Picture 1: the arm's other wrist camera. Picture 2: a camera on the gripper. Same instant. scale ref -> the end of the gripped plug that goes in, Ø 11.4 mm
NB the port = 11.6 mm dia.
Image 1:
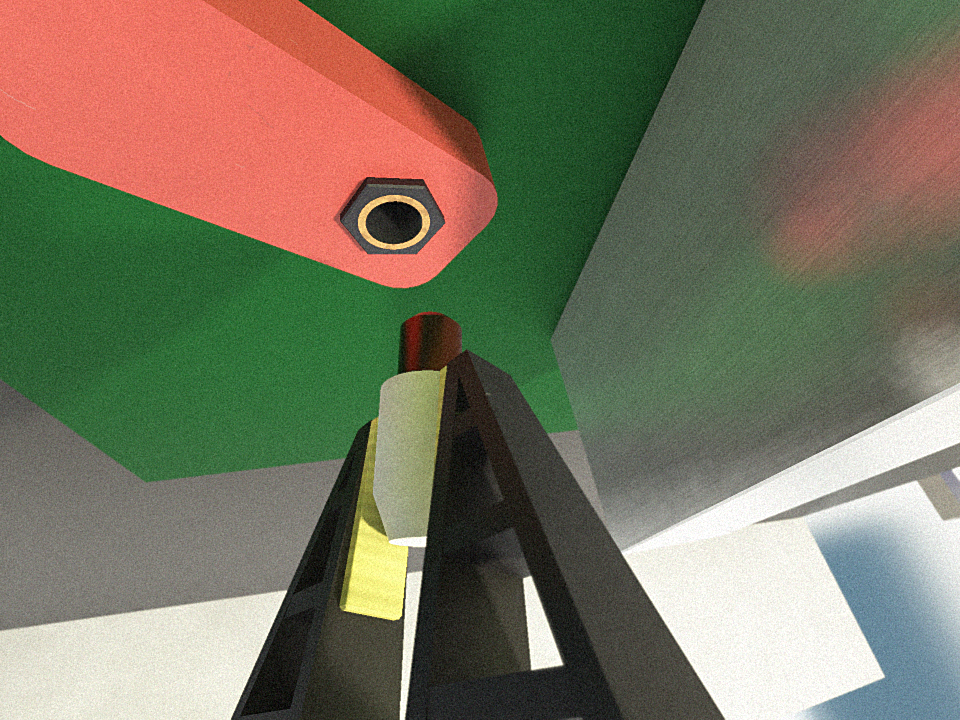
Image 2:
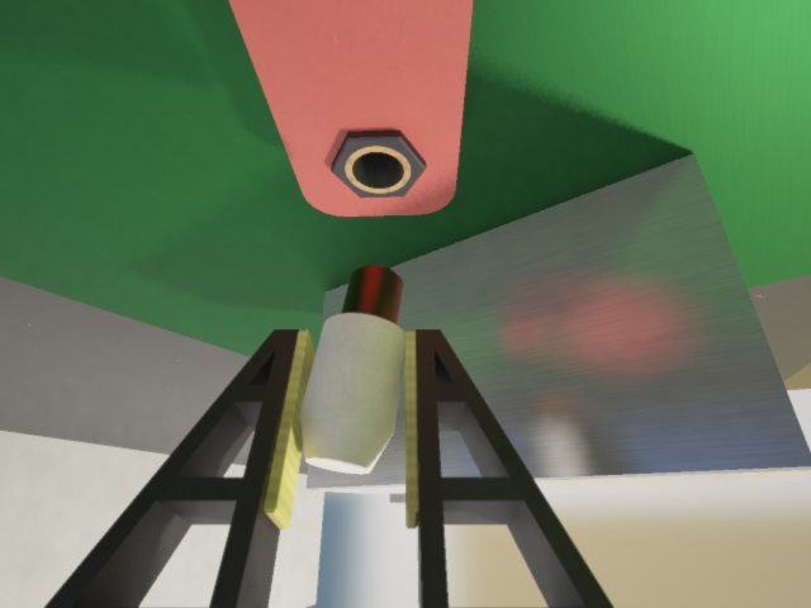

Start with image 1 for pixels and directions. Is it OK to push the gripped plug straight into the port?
Not yet. Swing the gripped plug's tail end 9° to the right and 3° toward the viewer, pivoting on its tip. Shift the gripped plug 4.2 mm to the left and 3.0 mm toward the viewer. Then slide it straight in.
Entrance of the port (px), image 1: [394, 223]
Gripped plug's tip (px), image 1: [431, 323]
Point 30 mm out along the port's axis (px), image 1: [410, 345]
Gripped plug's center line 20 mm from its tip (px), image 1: [428, 424]
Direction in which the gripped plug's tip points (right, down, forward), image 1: [-0.03, -0.88, 0.47]
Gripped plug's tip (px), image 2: [378, 275]
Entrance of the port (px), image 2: [378, 171]
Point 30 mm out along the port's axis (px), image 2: [373, 289]
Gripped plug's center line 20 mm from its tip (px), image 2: [360, 363]
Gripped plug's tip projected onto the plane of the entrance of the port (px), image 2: [382, 186]
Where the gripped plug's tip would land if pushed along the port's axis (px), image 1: [416, 232]
